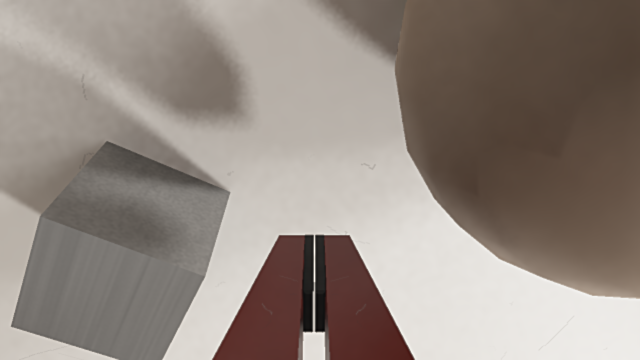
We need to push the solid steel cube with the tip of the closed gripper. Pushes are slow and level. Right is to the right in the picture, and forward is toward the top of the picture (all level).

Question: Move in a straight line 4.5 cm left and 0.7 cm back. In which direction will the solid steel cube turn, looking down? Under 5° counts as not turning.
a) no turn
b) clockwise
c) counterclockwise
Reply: c
